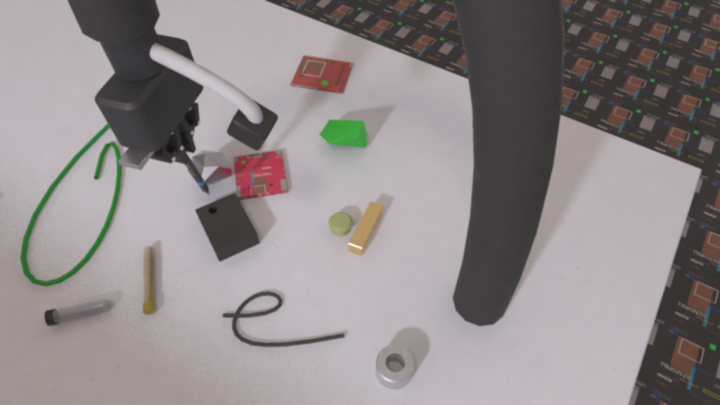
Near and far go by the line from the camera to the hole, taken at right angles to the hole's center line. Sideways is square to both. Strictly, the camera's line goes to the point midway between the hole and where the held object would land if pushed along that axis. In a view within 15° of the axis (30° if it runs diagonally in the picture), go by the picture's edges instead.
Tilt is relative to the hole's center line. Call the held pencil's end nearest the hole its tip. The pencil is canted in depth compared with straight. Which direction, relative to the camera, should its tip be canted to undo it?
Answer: Toward the camera
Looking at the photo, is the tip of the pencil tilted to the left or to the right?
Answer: To the right.
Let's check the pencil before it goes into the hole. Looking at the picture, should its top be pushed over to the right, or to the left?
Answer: Right
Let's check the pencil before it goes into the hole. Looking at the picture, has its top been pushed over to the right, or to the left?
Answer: Left
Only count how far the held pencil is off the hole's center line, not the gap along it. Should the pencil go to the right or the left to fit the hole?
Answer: It should go to the left.
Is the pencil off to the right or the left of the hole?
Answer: It's off to the right.
